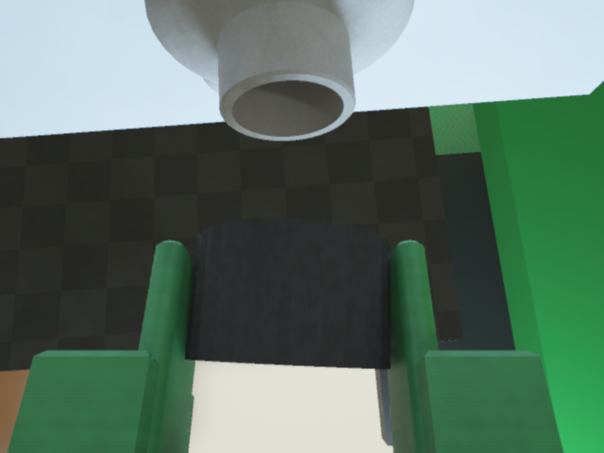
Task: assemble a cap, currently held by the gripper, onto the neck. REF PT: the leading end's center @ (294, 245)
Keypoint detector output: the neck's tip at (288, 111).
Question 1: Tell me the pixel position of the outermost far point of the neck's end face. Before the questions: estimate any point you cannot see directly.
(289, 140)
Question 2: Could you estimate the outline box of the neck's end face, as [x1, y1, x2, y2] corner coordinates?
[222, 74, 353, 140]
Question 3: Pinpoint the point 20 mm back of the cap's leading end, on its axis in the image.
(287, 362)
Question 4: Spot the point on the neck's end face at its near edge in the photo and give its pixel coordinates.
(285, 74)
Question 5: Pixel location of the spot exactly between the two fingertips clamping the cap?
(291, 265)
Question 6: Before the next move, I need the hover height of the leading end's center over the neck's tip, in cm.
3.1 cm
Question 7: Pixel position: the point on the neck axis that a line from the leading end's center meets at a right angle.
(297, 254)
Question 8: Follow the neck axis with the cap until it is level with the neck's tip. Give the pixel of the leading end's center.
(284, 90)
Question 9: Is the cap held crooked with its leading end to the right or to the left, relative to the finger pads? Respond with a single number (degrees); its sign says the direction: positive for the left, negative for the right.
-3
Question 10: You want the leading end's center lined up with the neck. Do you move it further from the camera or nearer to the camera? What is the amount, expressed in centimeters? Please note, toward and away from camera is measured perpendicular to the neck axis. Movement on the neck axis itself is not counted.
Further, 0.8 cm
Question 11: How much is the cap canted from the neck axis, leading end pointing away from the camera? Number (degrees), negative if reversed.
0
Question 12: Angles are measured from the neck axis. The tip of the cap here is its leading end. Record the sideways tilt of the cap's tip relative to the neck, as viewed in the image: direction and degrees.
Right, 6°
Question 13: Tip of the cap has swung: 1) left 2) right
2
